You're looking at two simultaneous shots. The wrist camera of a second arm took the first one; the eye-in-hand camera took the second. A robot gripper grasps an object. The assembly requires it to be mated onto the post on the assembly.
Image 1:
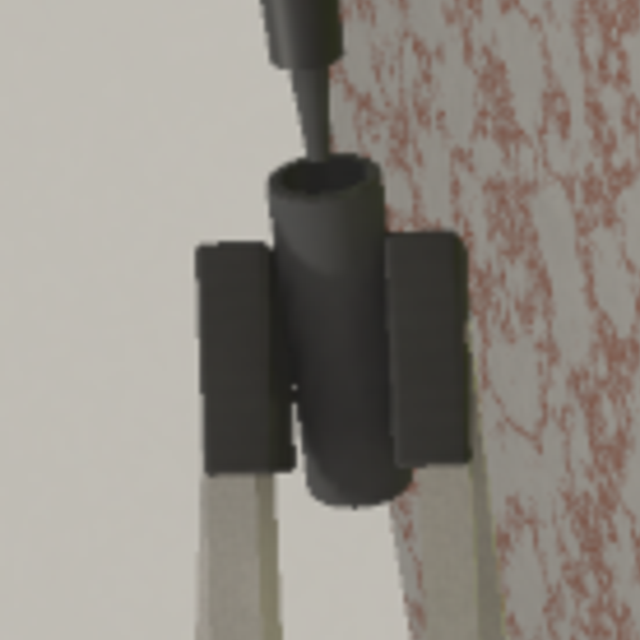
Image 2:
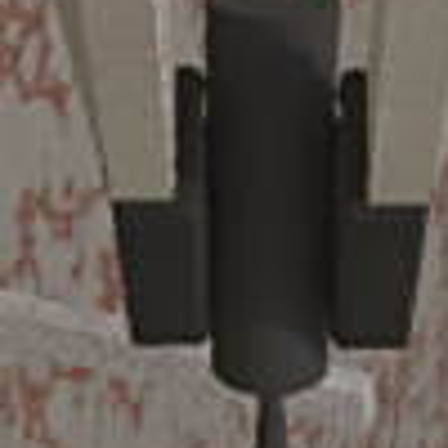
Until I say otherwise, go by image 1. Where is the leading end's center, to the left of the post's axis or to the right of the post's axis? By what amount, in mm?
0 mm
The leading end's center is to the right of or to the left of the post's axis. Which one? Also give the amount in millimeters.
0 mm
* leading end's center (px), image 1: (323,174)
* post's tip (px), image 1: (319,158)
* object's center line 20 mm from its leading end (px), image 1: (346,365)
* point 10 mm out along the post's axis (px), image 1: (331,257)
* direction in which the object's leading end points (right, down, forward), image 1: [-0.10, -0.86, -0.50]
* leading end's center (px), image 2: (269,368)
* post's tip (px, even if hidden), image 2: (271,387)
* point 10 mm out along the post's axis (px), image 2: (272,285)
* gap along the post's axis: 2 mm
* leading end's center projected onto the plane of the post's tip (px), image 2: (269,386)
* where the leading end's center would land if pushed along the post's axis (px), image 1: (321,156)
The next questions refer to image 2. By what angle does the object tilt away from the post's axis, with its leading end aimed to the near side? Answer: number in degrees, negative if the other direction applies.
0
